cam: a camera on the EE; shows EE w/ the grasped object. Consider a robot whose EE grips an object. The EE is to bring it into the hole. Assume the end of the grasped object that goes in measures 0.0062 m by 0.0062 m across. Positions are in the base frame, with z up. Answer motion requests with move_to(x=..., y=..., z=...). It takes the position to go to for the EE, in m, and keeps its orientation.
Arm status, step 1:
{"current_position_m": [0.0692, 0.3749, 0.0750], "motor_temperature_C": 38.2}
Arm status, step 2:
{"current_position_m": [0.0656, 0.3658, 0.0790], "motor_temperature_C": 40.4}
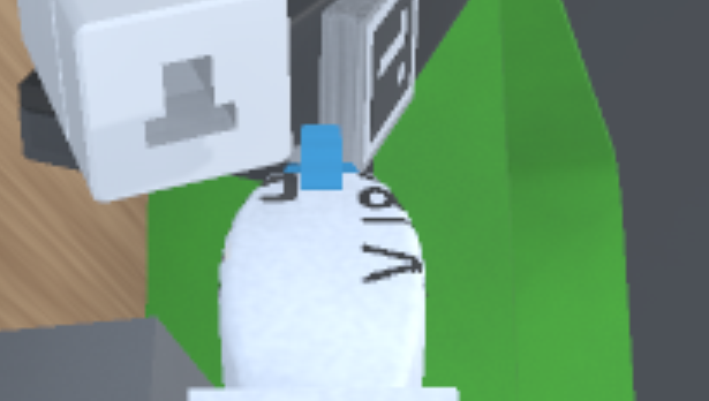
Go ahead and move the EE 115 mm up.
move_to(x=0.0656, y=0.3658, z=0.1940)
